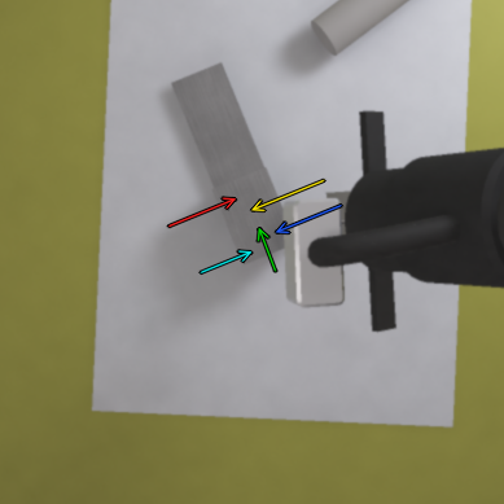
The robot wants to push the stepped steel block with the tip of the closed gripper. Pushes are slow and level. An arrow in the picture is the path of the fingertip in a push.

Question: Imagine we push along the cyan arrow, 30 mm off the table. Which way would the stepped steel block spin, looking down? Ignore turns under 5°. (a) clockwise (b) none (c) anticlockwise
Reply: c

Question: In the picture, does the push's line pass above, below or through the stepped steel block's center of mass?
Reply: Below it

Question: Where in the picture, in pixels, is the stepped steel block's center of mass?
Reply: [245, 194]

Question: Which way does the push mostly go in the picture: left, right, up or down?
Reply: right

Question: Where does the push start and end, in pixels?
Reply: From [201, 272] to [250, 252]
